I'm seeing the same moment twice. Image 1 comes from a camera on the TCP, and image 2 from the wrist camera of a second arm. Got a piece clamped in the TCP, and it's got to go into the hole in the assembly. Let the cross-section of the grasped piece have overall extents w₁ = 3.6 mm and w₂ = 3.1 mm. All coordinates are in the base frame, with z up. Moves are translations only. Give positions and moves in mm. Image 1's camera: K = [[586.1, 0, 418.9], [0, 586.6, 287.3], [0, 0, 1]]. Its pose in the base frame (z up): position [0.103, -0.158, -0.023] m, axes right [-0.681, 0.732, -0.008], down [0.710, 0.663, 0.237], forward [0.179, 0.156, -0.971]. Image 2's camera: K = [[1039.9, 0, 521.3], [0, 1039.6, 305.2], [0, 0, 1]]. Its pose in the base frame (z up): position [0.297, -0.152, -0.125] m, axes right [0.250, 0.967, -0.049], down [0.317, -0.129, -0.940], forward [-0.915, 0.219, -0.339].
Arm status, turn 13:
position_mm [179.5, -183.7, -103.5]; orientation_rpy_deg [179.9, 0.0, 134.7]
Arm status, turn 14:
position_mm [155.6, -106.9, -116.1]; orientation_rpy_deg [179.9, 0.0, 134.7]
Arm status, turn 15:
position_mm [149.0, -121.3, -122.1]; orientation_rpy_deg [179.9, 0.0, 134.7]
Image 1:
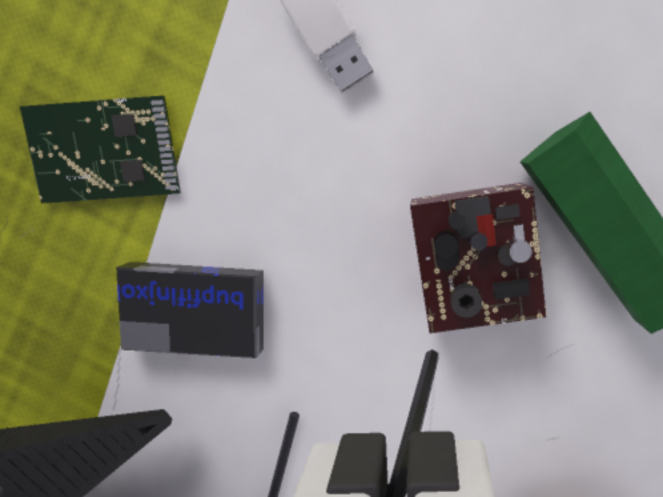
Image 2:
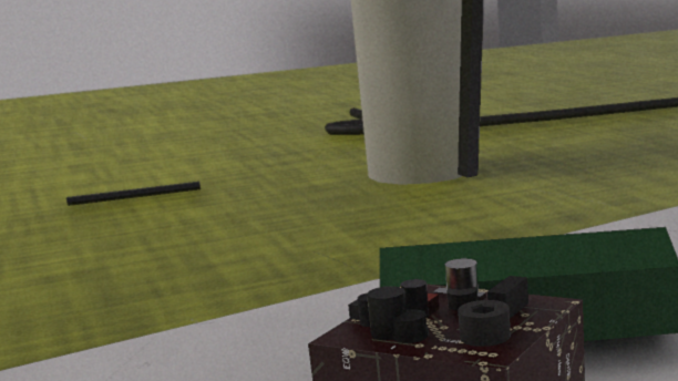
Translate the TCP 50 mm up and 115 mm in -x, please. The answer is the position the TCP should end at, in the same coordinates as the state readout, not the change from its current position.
[34.0, -121.3, -72.1]
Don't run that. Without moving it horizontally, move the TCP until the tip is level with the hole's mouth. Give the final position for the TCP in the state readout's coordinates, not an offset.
[149.0, -121.3, -149.1]
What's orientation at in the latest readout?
[179.9, 0.0, 134.7]
